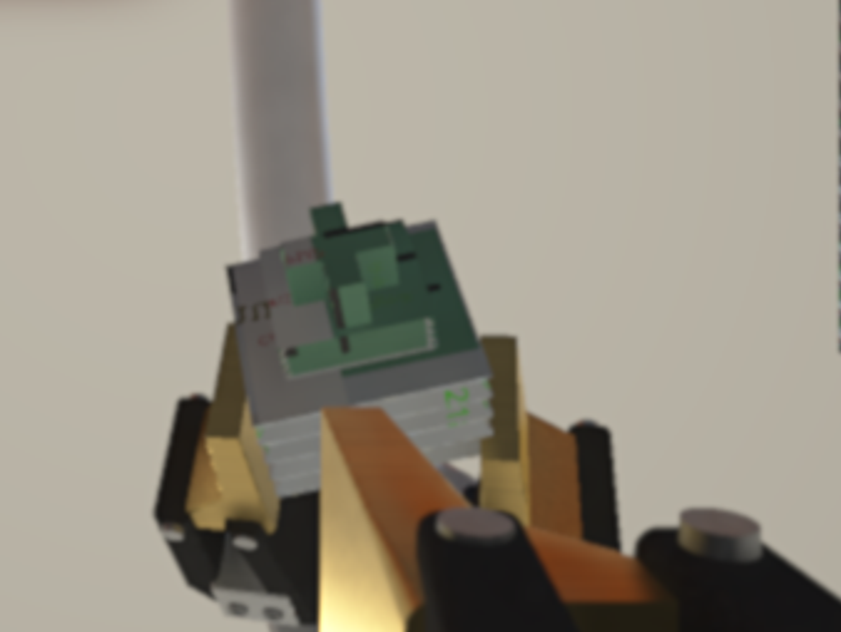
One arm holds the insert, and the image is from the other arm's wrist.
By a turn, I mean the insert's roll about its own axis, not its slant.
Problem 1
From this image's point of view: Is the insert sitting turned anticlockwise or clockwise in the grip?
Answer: anticlockwise
